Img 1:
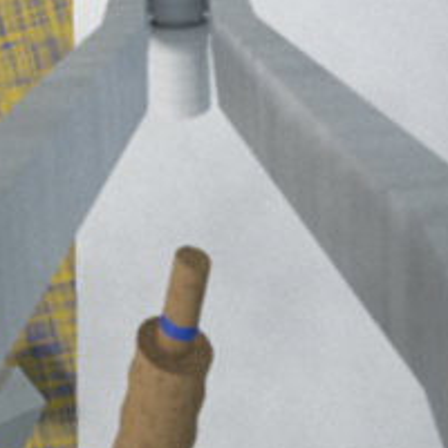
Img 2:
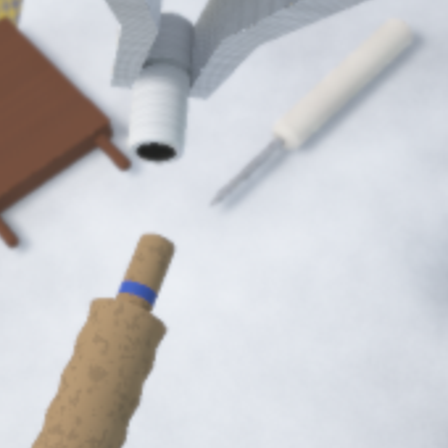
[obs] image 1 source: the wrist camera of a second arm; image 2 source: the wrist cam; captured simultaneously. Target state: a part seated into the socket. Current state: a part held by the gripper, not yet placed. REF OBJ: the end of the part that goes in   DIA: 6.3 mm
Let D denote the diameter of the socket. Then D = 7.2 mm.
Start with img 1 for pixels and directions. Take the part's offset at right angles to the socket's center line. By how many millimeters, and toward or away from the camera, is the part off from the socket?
8 mm toward the camera.
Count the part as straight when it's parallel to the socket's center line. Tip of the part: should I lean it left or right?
Left.
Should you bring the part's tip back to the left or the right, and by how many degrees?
The left, 15°
